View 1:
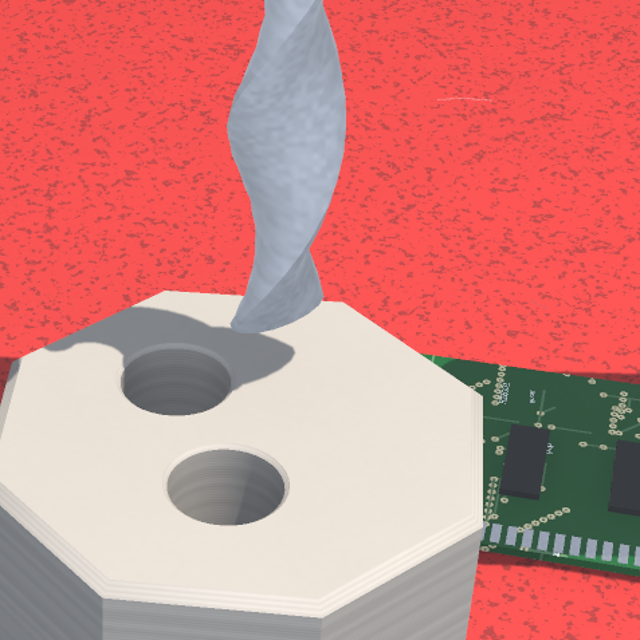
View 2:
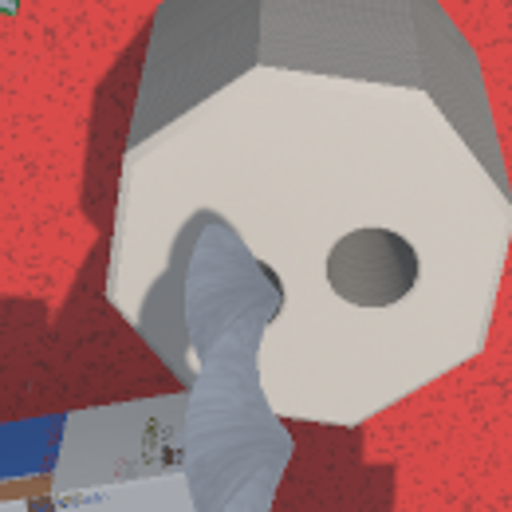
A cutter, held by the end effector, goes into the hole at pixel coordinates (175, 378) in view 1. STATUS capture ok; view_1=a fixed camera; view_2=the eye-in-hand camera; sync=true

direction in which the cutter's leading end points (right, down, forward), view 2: [-0.03, -0.40, 0.91]
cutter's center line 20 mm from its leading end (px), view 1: [285, 146]
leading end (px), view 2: [231, 258]
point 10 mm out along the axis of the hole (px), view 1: [177, 300]

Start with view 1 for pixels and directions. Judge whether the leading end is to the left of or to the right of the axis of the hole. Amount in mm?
10 mm right
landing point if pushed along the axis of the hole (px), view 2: [234, 226]

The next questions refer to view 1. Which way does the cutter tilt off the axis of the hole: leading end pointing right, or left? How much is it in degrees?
1° right
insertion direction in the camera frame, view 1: [0.05, 0.75, 0.66]
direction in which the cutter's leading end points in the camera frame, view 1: [0.07, 0.71, 0.70]
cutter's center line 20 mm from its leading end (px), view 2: [235, 351]

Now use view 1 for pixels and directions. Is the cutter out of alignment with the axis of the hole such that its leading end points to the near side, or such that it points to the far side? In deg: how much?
3° to the far side

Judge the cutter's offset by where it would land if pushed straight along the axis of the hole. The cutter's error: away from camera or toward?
Away from the camera.

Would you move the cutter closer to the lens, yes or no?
Yes
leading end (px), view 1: [277, 309]
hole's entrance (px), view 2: [237, 297]
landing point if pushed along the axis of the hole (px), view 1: [273, 373]

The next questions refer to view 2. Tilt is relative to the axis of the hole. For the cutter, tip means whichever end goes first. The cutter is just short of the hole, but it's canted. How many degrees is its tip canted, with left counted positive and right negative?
+3°

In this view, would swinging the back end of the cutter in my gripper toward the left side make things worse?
No
